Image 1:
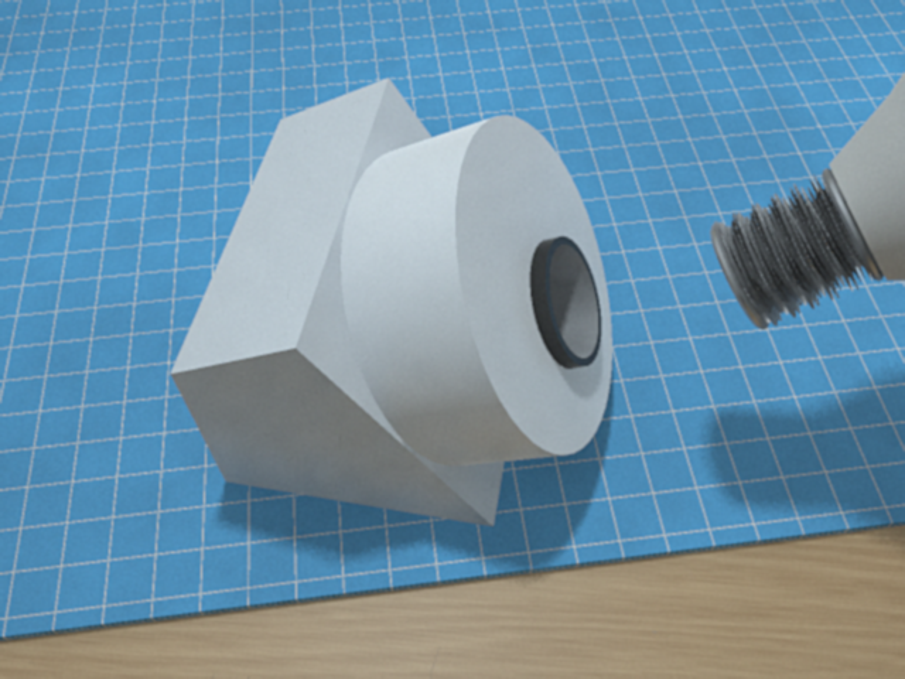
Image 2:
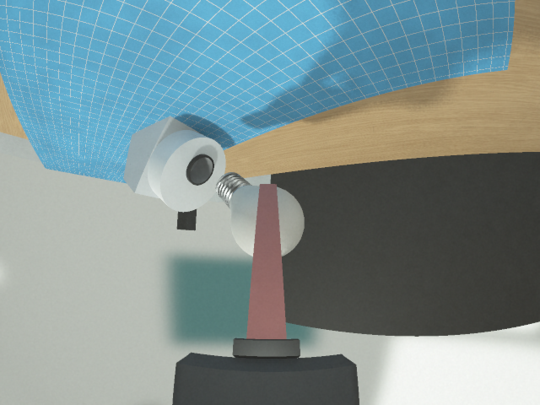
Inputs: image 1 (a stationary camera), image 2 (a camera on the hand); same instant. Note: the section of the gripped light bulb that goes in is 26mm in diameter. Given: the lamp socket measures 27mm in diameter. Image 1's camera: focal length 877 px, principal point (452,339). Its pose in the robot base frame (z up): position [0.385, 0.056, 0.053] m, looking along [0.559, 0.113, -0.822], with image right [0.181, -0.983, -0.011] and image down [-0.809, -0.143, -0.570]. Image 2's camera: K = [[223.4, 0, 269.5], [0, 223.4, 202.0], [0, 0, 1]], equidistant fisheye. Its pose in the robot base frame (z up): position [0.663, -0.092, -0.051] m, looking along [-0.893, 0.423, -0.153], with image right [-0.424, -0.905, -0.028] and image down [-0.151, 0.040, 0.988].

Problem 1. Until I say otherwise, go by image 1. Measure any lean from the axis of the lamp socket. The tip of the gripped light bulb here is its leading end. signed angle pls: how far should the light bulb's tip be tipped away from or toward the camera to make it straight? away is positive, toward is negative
+3.6°
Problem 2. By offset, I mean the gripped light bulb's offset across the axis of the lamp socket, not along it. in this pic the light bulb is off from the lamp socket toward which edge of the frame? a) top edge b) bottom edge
b
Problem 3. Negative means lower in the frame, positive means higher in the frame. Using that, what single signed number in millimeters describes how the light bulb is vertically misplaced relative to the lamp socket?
-1.9 mm
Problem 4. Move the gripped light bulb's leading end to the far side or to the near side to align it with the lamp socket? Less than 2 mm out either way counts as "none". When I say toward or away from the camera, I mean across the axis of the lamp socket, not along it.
none
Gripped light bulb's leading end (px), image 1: (735,278)
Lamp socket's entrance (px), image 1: (575,300)
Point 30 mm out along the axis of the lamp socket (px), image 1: (702,275)
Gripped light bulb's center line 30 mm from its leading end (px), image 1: (878,212)
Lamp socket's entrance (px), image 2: (201,170)
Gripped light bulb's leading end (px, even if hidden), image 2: (228,184)
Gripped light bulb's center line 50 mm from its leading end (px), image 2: (261,217)
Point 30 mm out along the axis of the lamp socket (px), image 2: (221,183)
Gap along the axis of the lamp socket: 36.6 mm
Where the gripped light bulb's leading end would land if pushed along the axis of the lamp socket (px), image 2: (203,169)
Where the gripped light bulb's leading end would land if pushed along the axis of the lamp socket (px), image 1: (578,308)
